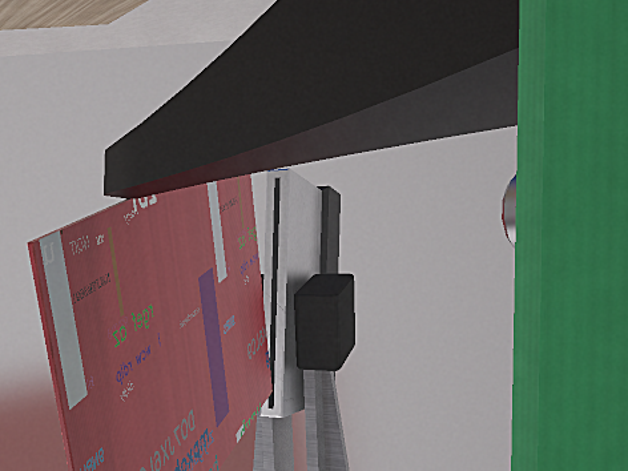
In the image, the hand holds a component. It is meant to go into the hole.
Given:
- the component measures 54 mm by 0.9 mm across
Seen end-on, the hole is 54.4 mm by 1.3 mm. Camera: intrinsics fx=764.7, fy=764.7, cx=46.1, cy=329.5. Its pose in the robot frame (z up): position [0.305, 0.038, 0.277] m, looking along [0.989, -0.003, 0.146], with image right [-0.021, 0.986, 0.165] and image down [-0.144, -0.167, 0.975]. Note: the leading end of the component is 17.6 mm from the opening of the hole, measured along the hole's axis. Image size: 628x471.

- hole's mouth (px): (274, 293)
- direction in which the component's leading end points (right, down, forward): [0.50, -0.32, 0.80]

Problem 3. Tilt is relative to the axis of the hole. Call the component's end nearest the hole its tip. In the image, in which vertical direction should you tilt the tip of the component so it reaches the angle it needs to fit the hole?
Down

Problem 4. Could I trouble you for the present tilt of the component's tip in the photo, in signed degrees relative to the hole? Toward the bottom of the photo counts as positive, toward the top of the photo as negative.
-18°

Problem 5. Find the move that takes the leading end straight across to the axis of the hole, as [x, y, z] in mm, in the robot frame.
[0.3, -1.8, 3.2]

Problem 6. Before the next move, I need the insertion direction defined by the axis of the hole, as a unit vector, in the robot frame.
[0.83, 0.51, 0.21]

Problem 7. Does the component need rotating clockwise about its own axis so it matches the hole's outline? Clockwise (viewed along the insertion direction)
yes
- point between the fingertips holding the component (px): (112, 404)
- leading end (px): (258, 274)
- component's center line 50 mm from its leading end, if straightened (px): (168, 256)

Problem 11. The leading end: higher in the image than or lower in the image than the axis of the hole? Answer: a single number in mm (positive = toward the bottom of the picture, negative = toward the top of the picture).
-3.6

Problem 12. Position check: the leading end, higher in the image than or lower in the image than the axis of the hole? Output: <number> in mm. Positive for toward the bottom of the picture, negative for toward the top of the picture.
-3.6

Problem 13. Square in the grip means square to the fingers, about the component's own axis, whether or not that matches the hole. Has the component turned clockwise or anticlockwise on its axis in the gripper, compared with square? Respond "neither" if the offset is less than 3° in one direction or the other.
neither

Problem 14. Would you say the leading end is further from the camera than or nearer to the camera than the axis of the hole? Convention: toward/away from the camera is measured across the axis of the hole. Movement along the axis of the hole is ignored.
nearer
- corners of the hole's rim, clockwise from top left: (274, 181), (280, 181), (273, 404), (268, 404)
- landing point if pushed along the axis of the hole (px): (280, 278)
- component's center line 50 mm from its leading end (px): (173, 354)
